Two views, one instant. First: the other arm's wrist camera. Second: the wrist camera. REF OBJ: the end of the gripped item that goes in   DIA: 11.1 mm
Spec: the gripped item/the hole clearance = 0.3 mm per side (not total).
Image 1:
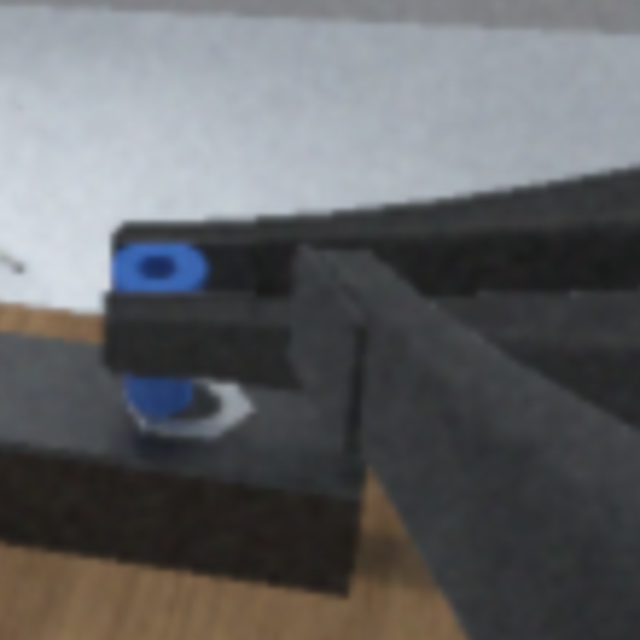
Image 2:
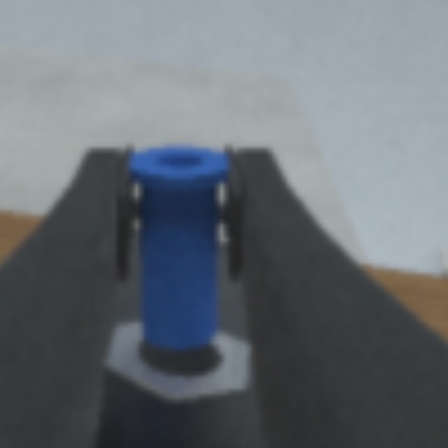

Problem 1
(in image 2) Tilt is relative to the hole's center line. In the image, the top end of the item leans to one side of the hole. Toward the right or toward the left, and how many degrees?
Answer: Toward the left, 7°

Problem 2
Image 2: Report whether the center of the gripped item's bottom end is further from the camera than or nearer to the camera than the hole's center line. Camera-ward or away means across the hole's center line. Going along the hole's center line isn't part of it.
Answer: further

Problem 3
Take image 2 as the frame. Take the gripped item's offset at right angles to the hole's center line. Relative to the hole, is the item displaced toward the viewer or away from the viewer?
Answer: Away from the viewer
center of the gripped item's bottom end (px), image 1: (159, 393)
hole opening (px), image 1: (187, 400)
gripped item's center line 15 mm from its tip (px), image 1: (158, 321)
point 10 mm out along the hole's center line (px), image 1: (191, 348)
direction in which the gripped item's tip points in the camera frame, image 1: [0.09, 0.81, 0.58]
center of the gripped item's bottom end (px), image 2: (179, 331)
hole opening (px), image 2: (179, 353)
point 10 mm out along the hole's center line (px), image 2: (188, 290)
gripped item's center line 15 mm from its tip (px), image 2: (179, 234)
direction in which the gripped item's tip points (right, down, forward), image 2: [0.00, 0.96, 0.29]
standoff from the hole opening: 0.9 mm
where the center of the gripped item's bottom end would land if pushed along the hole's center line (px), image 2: (178, 337)
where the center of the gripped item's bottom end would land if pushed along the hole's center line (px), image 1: (159, 398)

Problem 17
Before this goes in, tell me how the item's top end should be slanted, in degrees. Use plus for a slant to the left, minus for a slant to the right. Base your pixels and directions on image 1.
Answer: -4°

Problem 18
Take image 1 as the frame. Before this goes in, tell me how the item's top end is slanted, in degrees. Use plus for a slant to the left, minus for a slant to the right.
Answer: +4°
